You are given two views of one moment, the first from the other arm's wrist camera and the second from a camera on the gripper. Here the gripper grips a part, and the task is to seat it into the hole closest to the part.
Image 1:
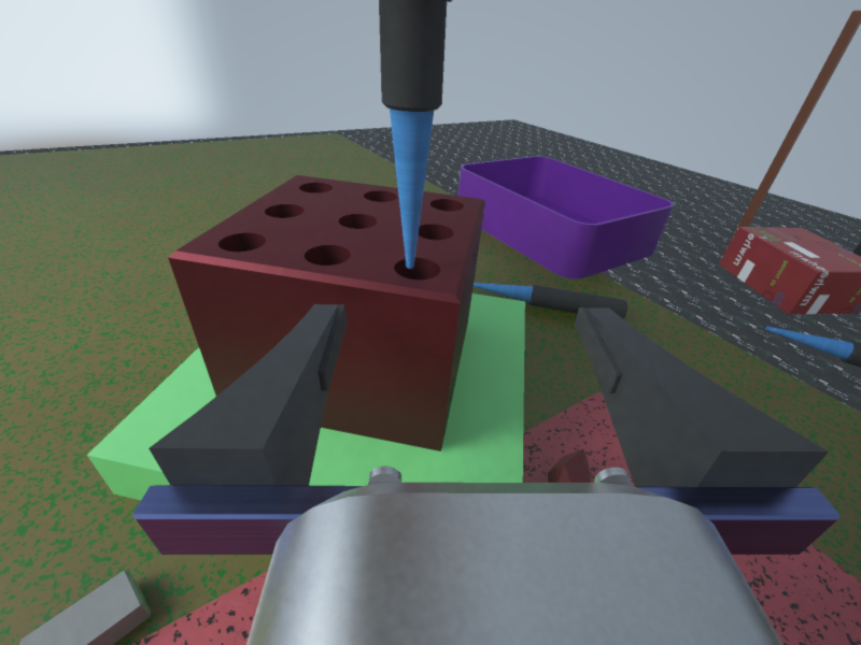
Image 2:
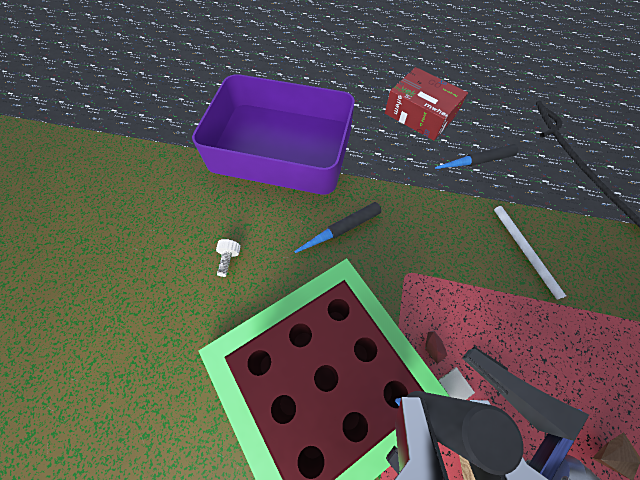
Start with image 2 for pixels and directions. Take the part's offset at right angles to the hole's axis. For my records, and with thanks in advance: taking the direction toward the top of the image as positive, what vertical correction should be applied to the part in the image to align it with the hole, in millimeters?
+3.3 mm
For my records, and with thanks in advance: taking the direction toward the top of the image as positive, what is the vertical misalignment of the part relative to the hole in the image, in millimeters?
-3.3 mm
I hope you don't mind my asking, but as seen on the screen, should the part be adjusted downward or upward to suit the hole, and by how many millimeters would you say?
Upward, 3.3 mm
